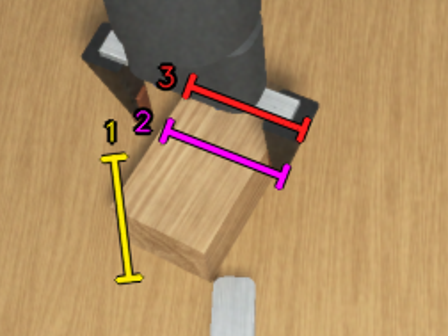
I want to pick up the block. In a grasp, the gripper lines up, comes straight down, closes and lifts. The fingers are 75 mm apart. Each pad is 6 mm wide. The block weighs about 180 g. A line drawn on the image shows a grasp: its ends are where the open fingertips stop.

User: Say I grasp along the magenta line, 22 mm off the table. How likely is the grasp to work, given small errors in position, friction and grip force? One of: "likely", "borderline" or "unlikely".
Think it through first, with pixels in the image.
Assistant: Open fingertips: (166, 130) and (282, 176)
Way in: clear.
The fingers overlap it by 23 mm from their tips.
Width at the pads: 59 mm
Once gripped, the pads press on it about 5° from head-on.
Weight: about 180 g
Center of mass: (210, 167), 11 mm horizontally from the middle of where it's gripped
The pads can hold that.
Answer: likely
